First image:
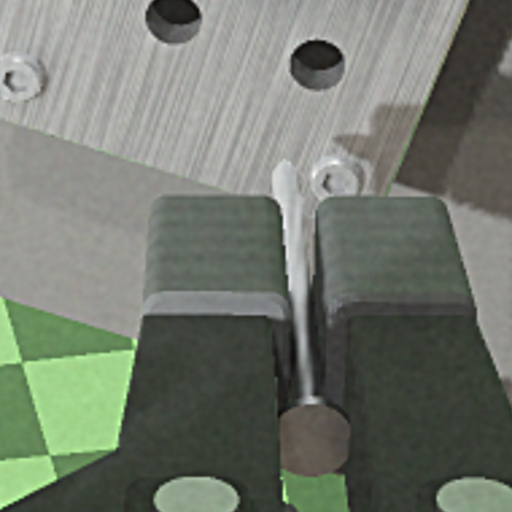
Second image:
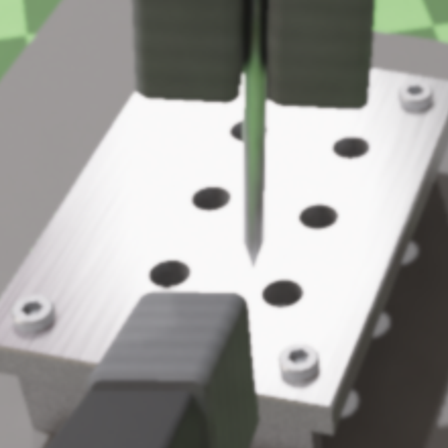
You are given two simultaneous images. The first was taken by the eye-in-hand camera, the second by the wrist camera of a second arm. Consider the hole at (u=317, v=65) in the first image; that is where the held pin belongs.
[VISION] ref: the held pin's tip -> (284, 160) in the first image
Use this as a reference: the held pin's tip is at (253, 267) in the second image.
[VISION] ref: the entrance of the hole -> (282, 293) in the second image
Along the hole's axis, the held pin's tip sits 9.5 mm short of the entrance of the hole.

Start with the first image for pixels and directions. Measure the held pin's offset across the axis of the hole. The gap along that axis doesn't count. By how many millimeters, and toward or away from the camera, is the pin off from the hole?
5 mm away from the camera.
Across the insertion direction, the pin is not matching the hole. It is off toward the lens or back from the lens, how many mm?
Back from the lens, 5 mm.
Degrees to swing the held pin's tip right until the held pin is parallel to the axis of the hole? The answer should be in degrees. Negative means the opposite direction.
5
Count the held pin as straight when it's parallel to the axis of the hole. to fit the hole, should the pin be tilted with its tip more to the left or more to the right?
right
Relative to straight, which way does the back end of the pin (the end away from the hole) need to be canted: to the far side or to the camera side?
Far side
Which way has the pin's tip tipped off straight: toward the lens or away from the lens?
Away from the lens, by 6°.
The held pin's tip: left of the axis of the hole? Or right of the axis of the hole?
Left
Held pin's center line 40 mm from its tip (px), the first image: (305, 377)
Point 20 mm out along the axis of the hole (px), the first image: (306, 165)
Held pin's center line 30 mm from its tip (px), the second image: (256, 35)
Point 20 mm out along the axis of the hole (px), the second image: (268, 165)
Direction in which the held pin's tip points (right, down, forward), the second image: [-0.13, 0.77, 0.62]
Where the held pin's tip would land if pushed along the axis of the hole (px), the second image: (260, 325)
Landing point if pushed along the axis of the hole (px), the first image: (290, 114)
